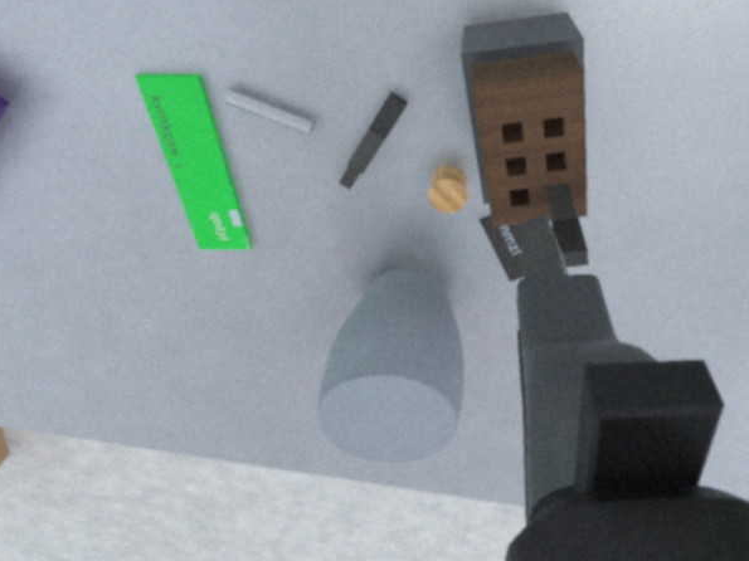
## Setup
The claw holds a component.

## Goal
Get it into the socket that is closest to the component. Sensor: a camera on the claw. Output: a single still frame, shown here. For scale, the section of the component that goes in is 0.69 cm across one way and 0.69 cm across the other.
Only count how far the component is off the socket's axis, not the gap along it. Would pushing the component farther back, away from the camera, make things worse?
Yes
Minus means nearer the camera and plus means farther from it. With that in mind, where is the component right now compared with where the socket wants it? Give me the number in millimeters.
+1 mm
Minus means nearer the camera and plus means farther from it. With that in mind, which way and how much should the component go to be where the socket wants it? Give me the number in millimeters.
-1 mm
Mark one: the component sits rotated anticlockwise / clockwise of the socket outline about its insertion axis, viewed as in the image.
anticlockwise
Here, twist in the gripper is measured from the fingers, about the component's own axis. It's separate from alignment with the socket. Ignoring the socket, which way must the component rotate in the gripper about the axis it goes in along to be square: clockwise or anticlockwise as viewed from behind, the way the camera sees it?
clockwise
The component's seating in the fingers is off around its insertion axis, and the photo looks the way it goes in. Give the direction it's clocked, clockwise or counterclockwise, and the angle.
counterclockwise, 20.5°
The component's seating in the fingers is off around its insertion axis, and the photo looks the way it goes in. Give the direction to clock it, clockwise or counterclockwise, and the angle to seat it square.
clockwise, 20.5°
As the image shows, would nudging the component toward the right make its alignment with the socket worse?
Yes
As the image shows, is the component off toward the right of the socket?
Yes
